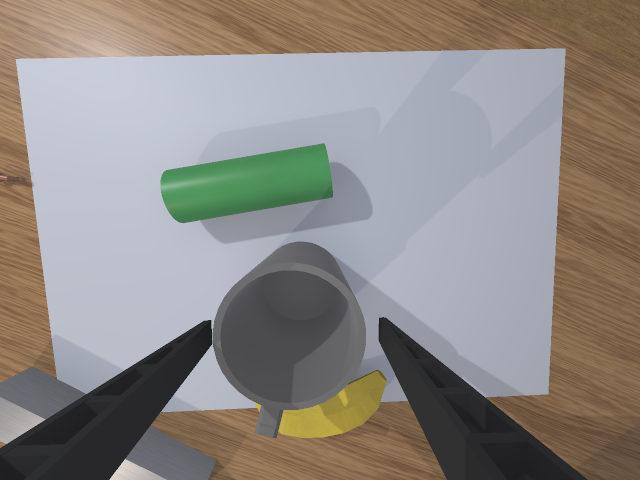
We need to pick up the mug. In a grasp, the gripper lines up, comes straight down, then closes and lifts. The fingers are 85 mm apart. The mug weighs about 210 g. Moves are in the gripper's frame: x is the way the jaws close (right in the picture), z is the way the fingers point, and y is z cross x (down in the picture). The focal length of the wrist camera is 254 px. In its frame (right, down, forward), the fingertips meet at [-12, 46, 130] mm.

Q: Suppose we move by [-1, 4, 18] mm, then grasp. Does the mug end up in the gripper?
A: Yes

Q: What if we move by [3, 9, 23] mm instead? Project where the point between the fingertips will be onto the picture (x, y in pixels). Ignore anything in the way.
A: [304, 327]

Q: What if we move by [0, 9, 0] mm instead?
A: [296, 347]

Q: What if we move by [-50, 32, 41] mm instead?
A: [227, 350]

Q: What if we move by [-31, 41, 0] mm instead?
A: [237, 407]

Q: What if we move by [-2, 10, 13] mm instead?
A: [294, 338]

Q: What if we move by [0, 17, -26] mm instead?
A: [292, 398]

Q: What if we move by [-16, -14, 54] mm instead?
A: [278, 278]
